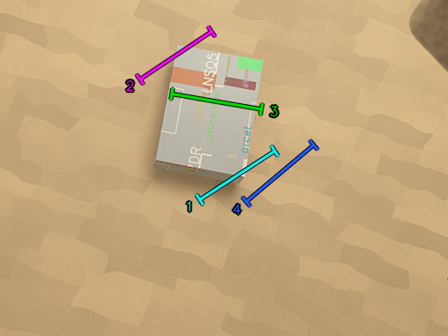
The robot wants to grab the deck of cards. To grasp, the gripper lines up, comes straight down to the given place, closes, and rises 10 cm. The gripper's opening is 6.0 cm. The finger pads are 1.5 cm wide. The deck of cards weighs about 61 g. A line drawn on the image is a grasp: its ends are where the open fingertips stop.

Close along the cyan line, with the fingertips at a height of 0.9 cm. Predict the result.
It slips out as the fingers close.
